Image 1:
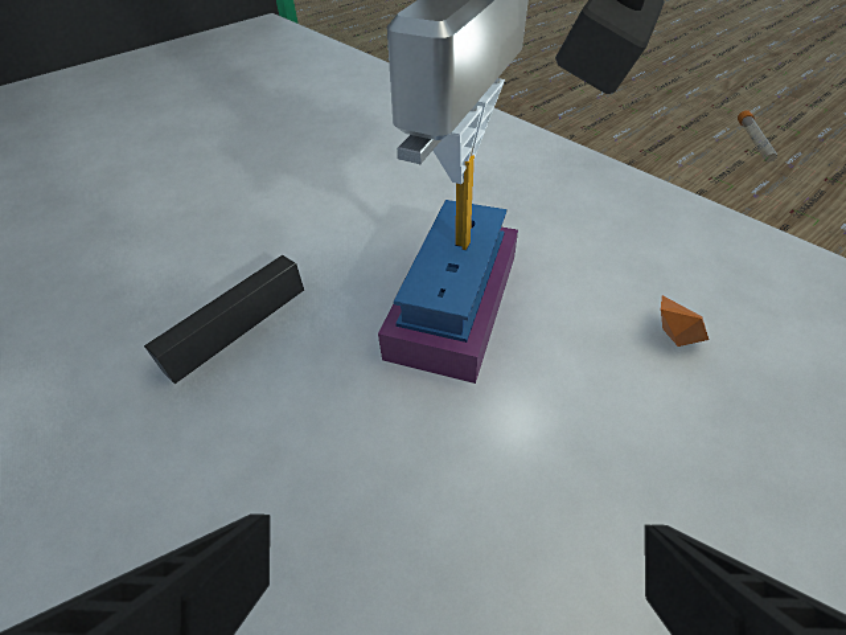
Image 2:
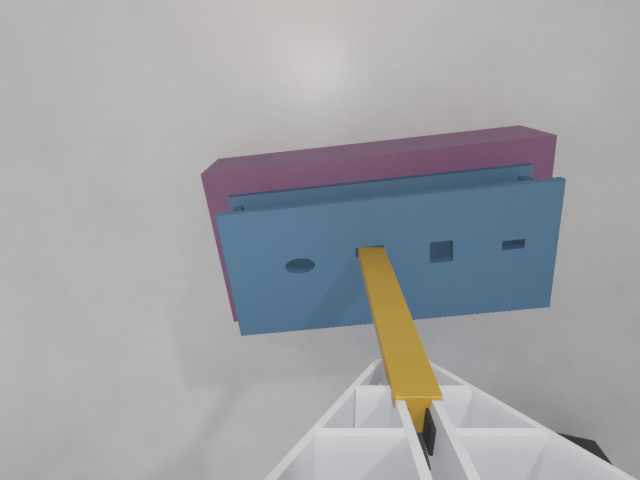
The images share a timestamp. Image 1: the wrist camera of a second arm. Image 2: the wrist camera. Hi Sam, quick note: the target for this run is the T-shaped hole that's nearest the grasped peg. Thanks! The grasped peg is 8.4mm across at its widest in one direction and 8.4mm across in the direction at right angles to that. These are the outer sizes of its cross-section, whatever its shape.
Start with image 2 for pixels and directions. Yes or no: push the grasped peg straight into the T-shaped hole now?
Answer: No. Roll the grasped peg 6.3° counterclockwise, as seen from its rear end. Then slide it straight in.
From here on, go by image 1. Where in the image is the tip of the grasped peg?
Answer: (461, 245)
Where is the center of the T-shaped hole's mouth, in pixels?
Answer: (462, 245)
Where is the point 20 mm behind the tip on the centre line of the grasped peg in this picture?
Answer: (462, 220)
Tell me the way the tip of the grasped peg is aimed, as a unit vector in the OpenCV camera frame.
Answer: [0.04, 0.68, 0.73]
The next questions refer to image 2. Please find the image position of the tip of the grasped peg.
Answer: (370, 259)
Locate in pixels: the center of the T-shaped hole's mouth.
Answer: (370, 258)
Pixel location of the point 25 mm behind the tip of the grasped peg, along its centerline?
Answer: (382, 299)
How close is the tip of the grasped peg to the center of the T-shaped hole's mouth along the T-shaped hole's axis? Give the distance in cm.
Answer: 0.0 cm
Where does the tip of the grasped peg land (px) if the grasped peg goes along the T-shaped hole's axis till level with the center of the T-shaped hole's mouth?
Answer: (370, 258)
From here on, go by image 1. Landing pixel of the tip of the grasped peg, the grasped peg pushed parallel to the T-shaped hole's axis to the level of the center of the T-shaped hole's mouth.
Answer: (461, 245)
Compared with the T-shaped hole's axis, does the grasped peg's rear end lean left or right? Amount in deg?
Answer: 0.2° right
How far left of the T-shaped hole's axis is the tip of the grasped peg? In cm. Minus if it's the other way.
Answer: 0.0
